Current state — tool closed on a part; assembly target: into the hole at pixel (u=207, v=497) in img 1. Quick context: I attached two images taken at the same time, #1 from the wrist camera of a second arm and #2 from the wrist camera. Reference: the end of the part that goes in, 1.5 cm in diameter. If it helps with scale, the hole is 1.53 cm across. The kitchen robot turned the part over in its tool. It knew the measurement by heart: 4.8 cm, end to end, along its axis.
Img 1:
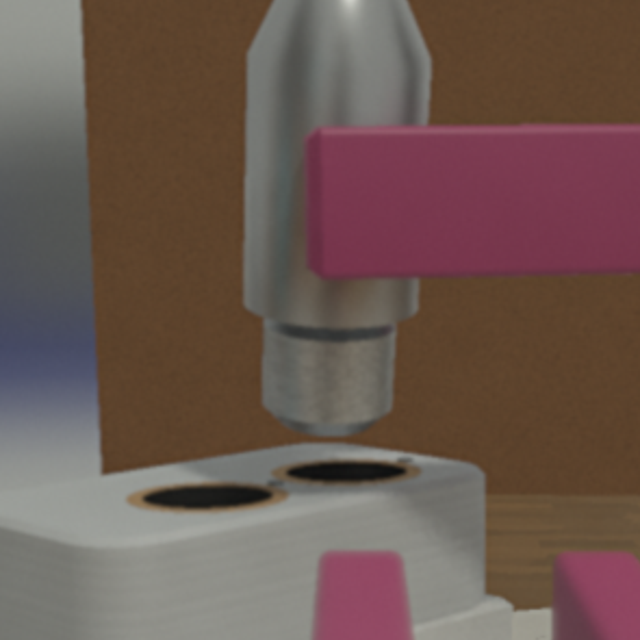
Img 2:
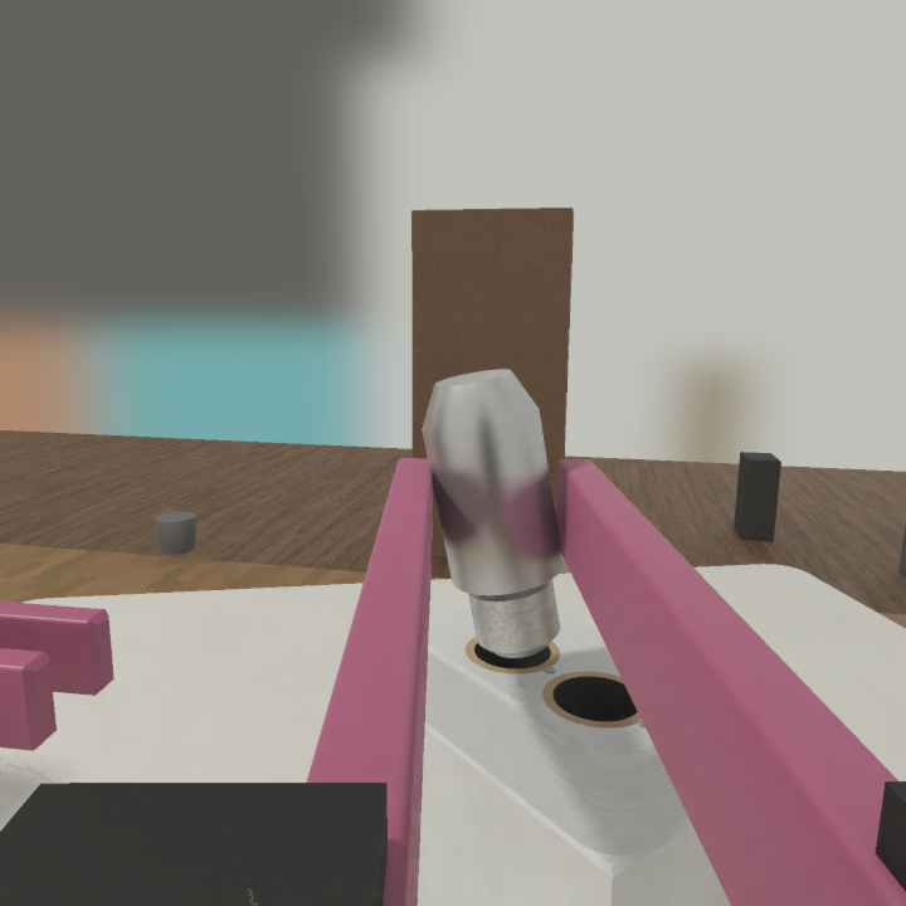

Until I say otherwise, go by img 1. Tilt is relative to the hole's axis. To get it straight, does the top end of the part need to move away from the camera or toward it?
Away

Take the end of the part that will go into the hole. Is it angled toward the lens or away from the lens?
Away from the lens

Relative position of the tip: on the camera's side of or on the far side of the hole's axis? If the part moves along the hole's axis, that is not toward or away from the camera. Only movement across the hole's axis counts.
far side

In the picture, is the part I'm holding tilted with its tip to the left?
Yes

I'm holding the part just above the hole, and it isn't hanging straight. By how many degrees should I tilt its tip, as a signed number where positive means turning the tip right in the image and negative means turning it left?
2°

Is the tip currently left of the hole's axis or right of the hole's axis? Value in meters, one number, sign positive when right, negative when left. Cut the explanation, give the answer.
0.014

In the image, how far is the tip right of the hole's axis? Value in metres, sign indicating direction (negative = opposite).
0.014
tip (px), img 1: (326, 421)
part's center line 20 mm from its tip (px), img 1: (332, 251)
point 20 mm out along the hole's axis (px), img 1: (202, 324)
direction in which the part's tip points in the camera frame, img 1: [-0.05, 0.92, 0.39]
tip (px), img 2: (520, 642)
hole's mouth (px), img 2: (512, 650)
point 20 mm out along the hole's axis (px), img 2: (514, 555)
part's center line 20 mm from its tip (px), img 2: (501, 538)
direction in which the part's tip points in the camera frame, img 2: [0.18, 0.96, 0.22]
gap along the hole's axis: 0.008 m
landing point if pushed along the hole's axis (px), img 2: (519, 686)
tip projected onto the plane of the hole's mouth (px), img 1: (327, 492)

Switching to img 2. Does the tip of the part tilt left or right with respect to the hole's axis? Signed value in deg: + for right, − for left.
11

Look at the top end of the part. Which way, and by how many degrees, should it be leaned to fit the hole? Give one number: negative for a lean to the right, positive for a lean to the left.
-11°
